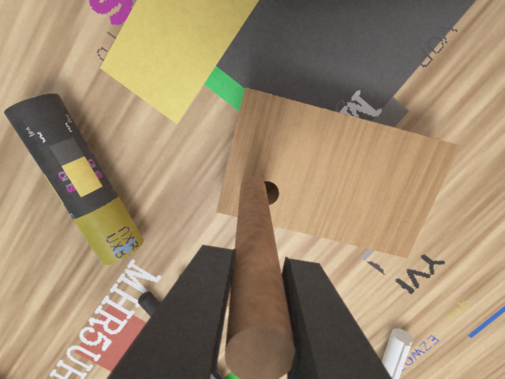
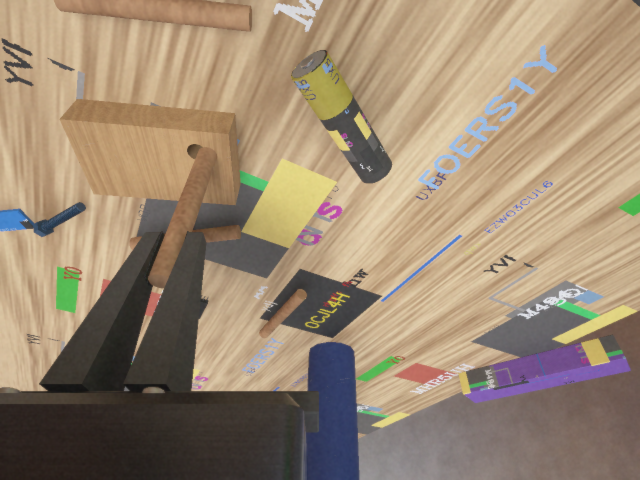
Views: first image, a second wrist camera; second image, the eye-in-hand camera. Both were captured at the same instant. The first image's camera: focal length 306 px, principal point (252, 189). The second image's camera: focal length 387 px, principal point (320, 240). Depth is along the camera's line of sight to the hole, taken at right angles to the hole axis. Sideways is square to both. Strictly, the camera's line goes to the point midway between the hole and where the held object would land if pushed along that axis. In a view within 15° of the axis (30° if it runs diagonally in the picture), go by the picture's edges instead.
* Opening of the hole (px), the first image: (266, 193)
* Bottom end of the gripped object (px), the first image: (253, 188)
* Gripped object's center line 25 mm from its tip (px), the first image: (254, 214)
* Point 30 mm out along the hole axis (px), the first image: (268, 230)
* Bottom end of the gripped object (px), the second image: (207, 154)
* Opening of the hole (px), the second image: (196, 152)
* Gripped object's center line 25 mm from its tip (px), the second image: (194, 190)
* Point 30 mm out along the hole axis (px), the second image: (180, 194)
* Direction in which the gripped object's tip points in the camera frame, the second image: [0.04, -0.76, 0.65]
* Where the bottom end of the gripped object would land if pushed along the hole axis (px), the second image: (207, 154)
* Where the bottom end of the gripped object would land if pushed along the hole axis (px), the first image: (253, 188)
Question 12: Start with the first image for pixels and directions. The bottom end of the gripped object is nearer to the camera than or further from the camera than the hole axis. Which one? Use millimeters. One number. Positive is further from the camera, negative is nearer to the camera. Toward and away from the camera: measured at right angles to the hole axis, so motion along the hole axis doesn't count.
-2.1
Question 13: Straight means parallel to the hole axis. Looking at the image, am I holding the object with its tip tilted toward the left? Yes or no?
Yes
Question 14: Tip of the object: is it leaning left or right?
Left.
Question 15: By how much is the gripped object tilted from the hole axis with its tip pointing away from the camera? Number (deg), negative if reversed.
1
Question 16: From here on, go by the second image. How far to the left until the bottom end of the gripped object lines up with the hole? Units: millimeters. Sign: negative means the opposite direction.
4.9
